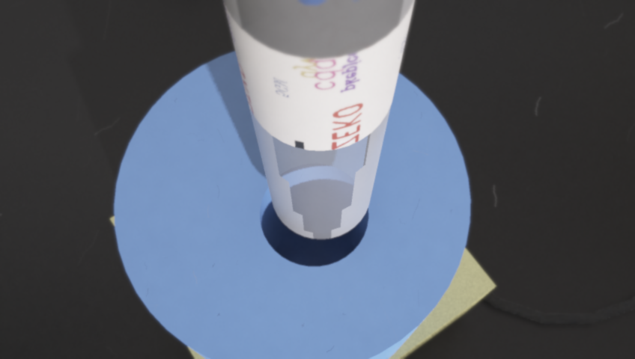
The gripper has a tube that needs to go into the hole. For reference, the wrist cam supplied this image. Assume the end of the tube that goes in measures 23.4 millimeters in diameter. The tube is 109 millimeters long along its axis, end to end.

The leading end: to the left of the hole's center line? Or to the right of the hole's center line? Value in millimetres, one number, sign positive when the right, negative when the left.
1.6

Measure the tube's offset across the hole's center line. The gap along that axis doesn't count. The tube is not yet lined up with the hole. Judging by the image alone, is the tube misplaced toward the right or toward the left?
Toward the right

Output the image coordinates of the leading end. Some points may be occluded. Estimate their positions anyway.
[320, 191]

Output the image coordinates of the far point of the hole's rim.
[313, 163]

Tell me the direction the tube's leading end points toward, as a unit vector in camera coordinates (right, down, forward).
[0.01, 0.34, 0.94]

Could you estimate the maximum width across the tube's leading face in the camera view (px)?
89

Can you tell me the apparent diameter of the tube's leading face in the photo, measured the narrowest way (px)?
84

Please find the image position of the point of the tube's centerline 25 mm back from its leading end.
[320, 151]

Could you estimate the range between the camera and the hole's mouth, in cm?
15.9 cm

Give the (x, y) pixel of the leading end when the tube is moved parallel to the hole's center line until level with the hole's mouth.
[320, 202]

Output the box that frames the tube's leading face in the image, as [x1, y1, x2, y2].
[276, 150, 365, 234]

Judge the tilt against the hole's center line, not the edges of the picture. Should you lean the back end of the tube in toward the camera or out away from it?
away

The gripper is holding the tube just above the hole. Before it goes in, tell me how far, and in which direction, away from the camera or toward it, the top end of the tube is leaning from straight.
1.8 degrees, toward the camera

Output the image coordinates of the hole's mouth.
[314, 213]

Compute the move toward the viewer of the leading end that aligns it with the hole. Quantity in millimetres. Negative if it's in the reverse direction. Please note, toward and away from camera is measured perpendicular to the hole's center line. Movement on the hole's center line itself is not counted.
2.9

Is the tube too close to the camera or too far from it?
Too far

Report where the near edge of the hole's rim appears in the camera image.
[314, 266]

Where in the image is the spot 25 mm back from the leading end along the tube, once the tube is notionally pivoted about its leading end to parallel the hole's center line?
[321, 147]

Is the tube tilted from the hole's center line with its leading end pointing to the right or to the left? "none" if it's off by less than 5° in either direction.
none

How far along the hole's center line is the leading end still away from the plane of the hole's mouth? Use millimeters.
7.3 mm

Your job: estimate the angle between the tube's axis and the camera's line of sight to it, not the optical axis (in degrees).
18.7
